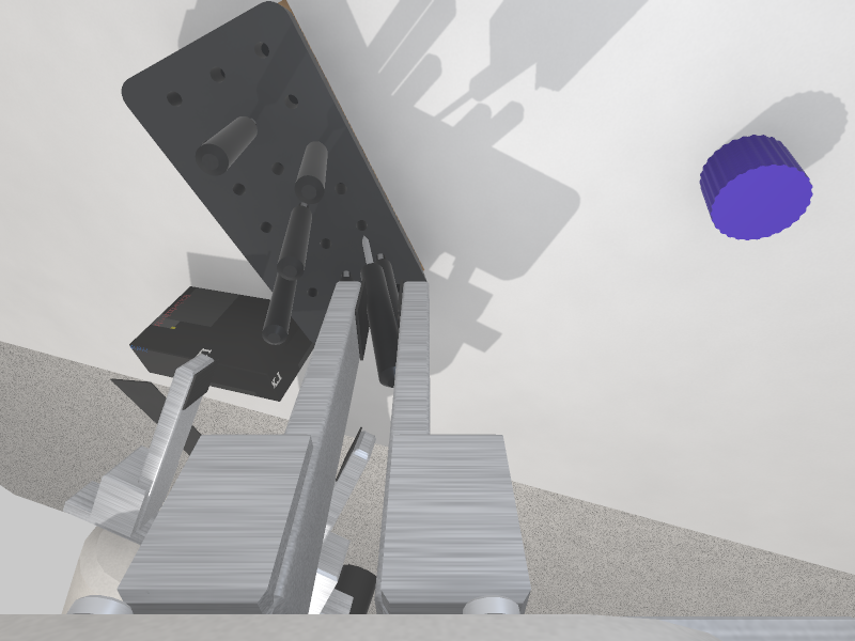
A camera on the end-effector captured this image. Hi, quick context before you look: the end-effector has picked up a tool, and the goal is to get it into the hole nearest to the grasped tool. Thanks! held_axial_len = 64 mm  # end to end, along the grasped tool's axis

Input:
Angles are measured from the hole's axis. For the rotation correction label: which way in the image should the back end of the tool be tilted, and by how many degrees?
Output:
Left, 2°
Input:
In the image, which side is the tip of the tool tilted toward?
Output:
Left
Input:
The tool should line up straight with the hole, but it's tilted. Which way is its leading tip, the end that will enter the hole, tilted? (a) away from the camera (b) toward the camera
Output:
b
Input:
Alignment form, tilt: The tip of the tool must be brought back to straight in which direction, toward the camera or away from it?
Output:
The tip must be brought back 9° away from the camera.
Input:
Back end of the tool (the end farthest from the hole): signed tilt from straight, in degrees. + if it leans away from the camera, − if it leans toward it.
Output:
9°
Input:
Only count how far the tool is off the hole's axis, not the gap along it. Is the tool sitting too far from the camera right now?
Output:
No
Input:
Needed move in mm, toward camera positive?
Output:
-2.7 mm
